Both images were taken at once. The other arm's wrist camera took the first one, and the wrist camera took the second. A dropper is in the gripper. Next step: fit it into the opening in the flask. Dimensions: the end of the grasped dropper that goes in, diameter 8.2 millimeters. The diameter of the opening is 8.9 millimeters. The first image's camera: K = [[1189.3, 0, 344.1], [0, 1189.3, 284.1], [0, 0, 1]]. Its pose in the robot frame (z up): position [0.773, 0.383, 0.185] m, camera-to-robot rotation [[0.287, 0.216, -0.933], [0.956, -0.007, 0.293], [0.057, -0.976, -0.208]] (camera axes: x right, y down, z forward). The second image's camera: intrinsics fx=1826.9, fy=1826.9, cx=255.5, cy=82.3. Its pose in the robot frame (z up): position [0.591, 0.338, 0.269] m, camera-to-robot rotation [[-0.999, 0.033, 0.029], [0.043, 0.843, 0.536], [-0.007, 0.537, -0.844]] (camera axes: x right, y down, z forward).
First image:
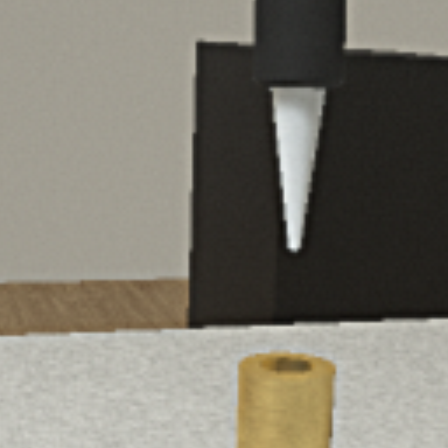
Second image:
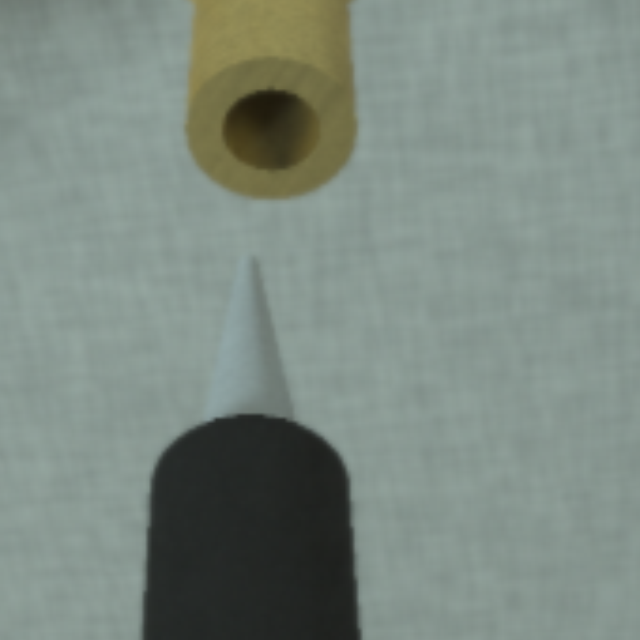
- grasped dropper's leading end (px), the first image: (294, 248)
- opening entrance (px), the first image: (287, 365)
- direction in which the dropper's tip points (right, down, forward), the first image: [-0.03, 0.98, 0.20]
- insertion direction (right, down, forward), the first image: [-0.06, 0.98, 0.21]
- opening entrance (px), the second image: (271, 130)
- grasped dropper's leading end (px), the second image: (248, 262)
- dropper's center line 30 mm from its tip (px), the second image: (250, 532)
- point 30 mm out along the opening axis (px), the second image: (271, 349)
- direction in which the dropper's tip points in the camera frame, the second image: [-0.01, -0.52, 0.85]
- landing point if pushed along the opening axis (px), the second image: (250, 128)
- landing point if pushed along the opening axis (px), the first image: (288, 368)

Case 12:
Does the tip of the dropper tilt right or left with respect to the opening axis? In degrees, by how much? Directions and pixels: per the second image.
left, 1°

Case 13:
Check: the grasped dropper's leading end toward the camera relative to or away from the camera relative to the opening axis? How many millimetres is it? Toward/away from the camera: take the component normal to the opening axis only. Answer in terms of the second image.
0 mm
